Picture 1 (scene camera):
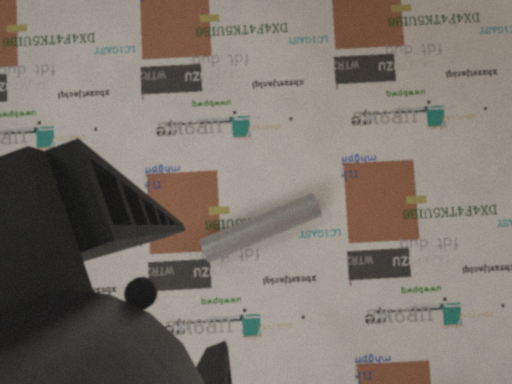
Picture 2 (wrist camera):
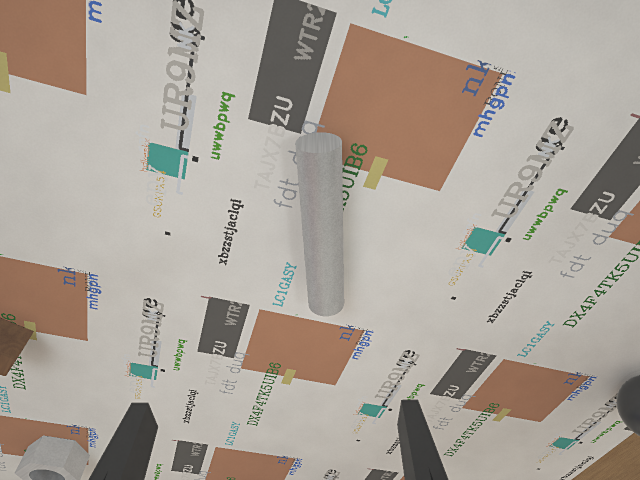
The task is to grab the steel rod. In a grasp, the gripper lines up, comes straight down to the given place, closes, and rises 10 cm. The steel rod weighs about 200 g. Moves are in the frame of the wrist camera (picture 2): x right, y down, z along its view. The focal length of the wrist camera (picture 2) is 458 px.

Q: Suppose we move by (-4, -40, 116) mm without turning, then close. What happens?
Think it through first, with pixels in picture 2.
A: Open fingertips: (235, 235) and (348, 233)
Their height above the table: 9 mm
Way in: clear.
The fingers overlap it by 10 mm from their tips.
Width at the pads: 18 mm
Once gripped, the pads press on it head-on.
Weight: about 200 g
Center of mass: (322, 233), 1 mm horizontally from the middle of where it's gripped
The pads can hold that.
Answer: It's held firmly, and lifts cleanly.
